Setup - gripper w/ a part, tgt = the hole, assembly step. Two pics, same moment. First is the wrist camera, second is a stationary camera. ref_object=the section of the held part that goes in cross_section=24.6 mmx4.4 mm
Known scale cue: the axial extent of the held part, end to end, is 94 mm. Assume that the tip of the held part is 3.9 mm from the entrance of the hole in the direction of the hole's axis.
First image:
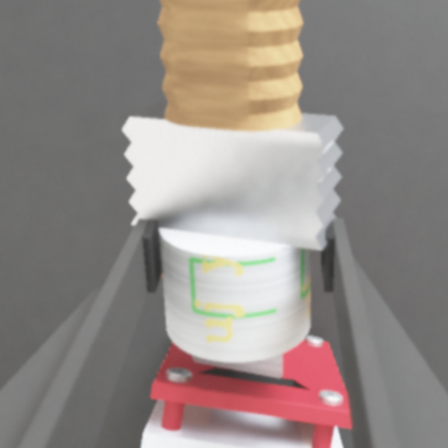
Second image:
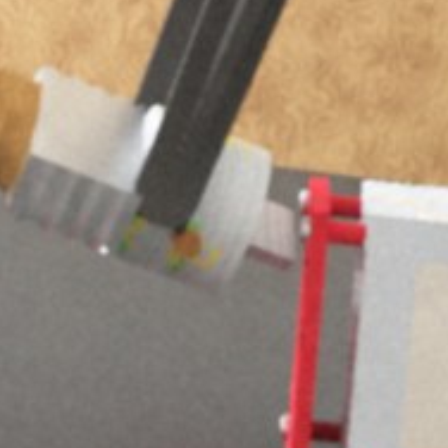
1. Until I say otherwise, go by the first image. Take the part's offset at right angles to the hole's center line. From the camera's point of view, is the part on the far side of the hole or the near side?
The near side
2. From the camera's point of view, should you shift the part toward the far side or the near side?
The far side
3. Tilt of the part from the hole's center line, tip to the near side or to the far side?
Far side
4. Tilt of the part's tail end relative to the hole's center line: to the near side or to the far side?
Near side
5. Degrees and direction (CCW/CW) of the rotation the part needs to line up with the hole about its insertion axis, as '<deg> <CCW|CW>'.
18 CCW
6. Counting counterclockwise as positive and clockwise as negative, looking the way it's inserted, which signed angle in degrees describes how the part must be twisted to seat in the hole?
18°
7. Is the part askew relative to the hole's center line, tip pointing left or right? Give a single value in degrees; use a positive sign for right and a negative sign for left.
9
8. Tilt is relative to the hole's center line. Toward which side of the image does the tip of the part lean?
Right
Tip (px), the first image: (239,365)
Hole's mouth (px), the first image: (254,377)
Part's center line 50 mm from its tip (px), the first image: (234,181)
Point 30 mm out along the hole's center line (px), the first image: (273,266)
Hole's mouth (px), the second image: (305,259)
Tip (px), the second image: (290,243)
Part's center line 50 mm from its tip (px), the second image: (86,162)
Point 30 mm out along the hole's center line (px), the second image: (175,247)
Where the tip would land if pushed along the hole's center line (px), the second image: (306,245)
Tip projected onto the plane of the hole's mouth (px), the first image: (237,379)
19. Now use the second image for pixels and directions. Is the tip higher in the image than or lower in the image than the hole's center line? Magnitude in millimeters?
Higher, 3.3 mm
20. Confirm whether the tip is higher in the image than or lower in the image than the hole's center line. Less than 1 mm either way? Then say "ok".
Higher
